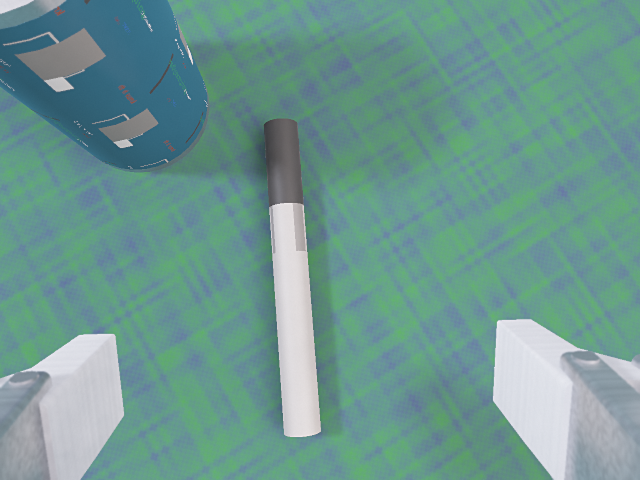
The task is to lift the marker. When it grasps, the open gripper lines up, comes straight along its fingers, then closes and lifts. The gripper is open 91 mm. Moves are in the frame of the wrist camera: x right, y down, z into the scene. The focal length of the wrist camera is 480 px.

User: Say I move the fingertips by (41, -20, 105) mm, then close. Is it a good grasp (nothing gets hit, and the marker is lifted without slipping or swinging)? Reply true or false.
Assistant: false
